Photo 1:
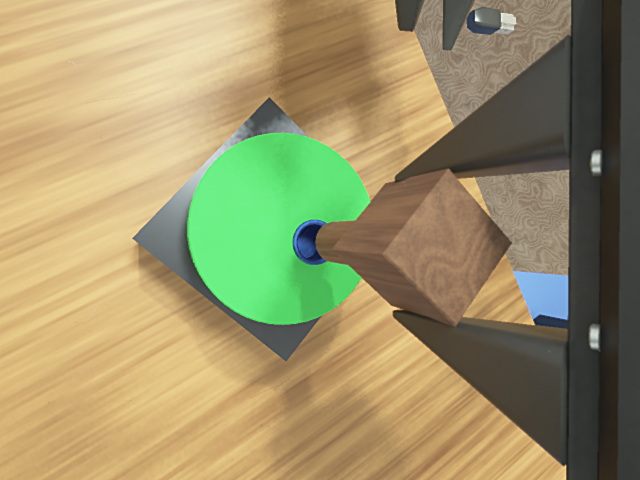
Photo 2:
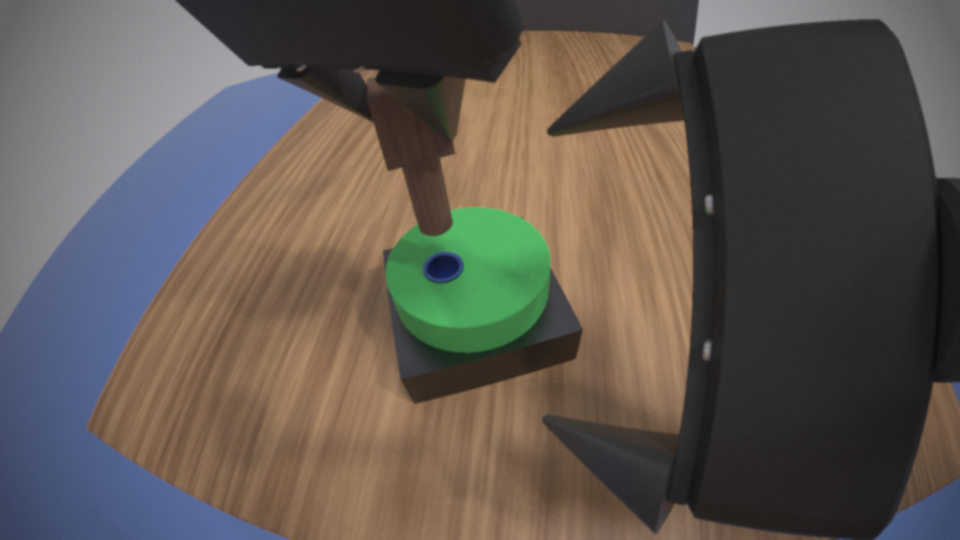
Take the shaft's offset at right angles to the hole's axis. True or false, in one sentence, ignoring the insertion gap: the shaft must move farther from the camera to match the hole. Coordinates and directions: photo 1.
True, it must move farther from the camera.
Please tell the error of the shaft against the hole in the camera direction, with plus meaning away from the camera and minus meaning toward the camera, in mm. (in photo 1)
-1.2 mm
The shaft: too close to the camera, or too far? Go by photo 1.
Too close
